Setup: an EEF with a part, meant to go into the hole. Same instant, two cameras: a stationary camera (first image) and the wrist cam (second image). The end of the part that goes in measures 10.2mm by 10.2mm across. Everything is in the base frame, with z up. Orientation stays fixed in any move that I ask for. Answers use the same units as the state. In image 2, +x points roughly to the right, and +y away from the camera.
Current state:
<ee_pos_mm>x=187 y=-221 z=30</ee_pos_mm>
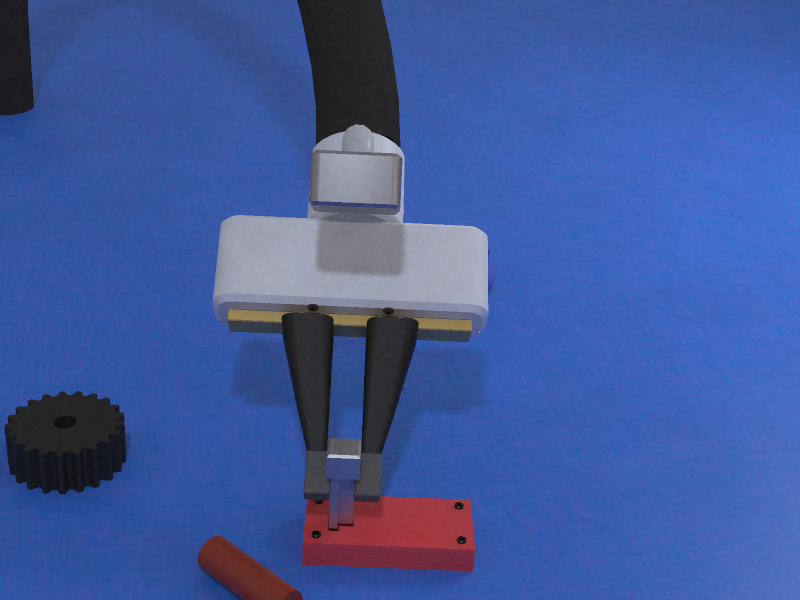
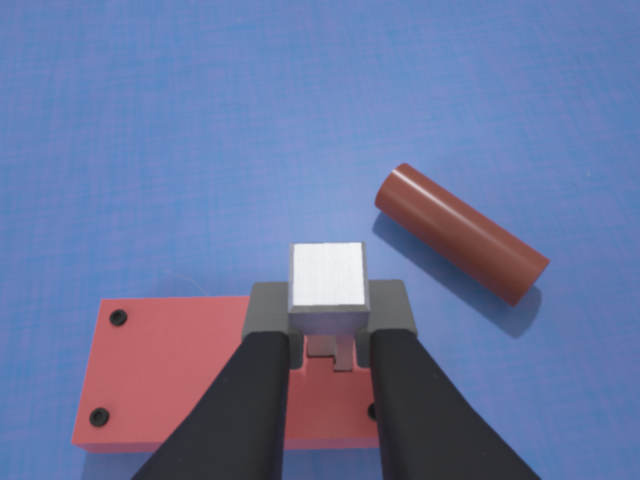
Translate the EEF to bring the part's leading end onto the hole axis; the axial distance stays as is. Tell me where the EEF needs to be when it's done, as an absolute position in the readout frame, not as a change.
x=187 y=-221 z=30
